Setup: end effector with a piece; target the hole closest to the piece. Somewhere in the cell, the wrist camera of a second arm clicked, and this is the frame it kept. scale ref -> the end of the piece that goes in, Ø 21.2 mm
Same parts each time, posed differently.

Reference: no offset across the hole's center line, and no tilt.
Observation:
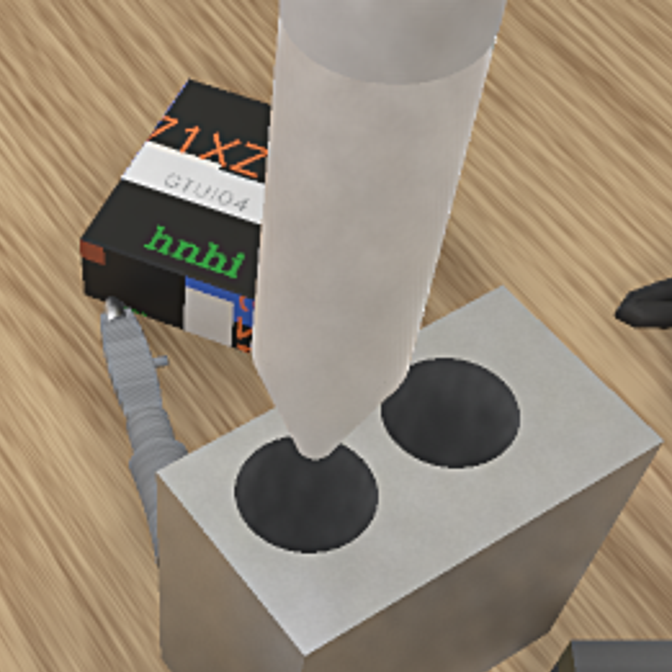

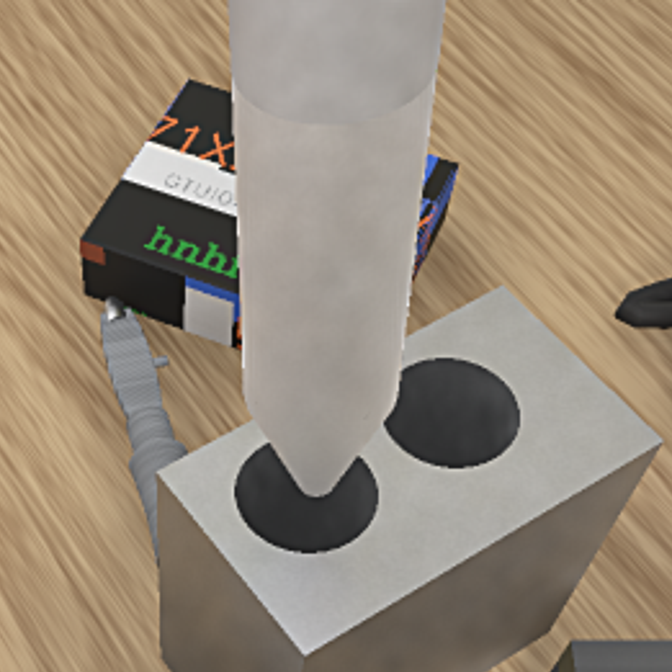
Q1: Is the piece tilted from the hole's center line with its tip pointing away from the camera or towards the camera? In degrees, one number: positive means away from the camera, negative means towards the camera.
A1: -3
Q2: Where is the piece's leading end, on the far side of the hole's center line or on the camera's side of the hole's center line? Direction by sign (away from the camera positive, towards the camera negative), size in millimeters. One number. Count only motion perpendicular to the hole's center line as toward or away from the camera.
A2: -1.7
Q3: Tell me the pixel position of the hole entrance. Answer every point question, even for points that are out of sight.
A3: x=306, y=492

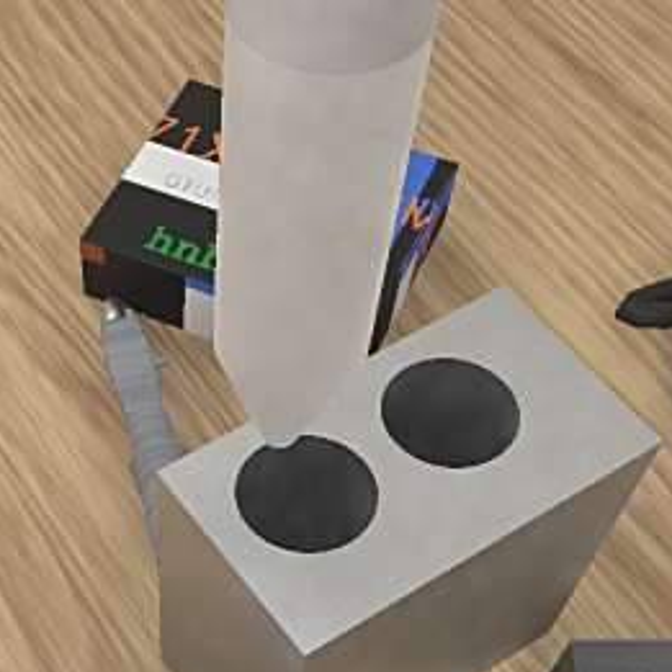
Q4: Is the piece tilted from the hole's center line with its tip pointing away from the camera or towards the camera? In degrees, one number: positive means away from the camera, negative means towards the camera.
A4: 0
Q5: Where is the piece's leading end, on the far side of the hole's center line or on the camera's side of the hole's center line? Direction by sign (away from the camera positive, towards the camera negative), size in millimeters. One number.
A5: 2.9
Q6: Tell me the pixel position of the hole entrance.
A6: x=306, y=492

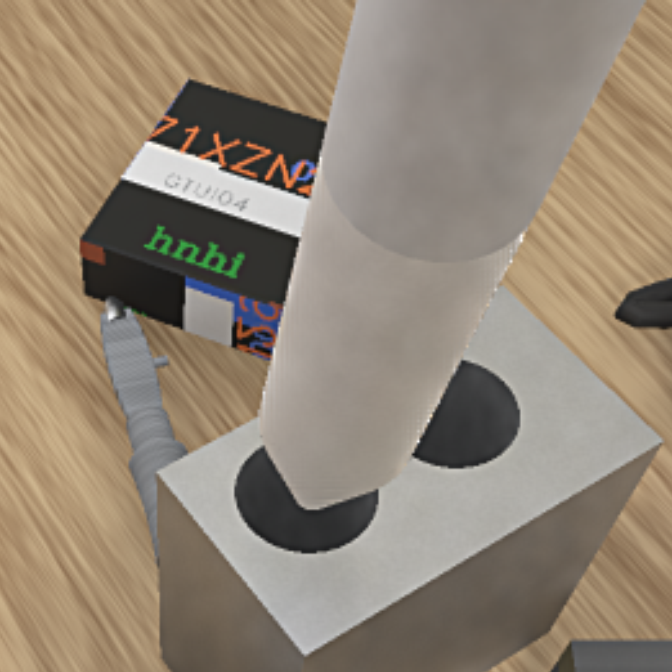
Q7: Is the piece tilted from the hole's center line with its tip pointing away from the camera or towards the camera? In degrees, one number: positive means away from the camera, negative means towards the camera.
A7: 8
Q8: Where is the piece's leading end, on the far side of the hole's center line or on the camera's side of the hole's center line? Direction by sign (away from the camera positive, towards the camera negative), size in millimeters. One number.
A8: -6.6
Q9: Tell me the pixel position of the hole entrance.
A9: x=306, y=492

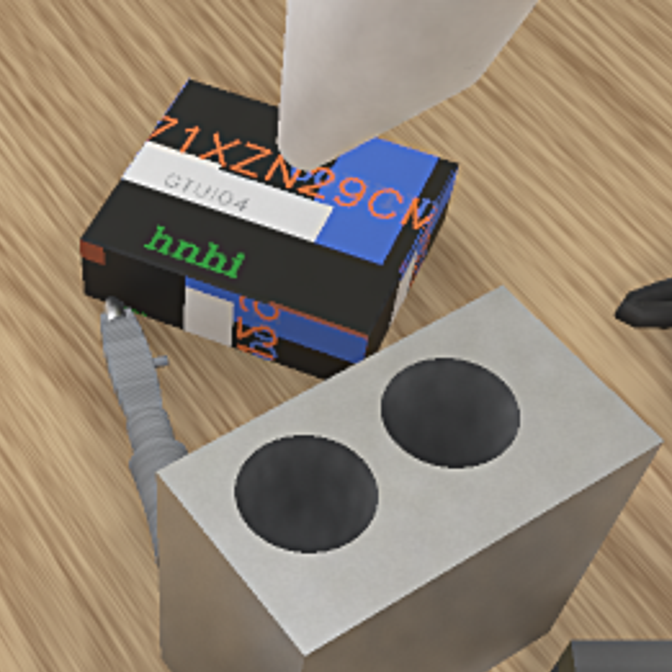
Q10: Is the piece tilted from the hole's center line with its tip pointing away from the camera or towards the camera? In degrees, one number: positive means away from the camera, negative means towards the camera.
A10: 5
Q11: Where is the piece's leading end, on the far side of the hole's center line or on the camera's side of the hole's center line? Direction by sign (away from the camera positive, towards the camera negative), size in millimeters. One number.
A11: -3.7
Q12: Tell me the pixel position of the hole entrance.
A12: x=306, y=492

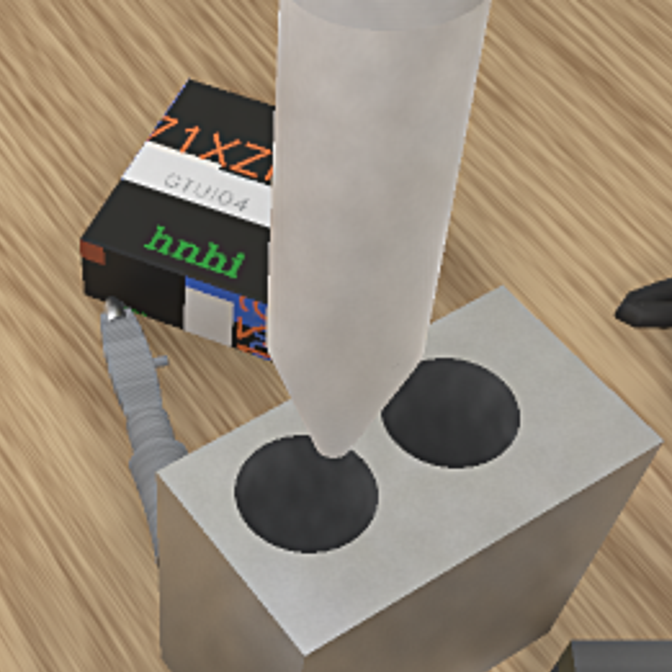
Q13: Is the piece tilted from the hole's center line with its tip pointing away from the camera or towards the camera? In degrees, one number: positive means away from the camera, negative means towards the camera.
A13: -5
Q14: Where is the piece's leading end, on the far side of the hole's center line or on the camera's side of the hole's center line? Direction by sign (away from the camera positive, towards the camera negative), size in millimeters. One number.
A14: 0.7
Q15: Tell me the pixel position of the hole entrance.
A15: x=306, y=492
